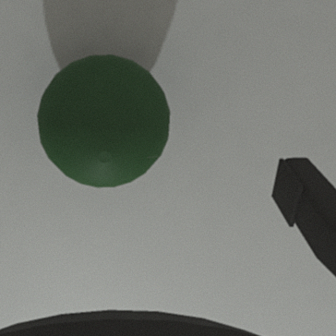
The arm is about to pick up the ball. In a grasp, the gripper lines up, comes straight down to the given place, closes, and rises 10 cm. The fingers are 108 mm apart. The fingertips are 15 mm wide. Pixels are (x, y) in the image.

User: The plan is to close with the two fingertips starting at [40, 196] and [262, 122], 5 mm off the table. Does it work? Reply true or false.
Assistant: false
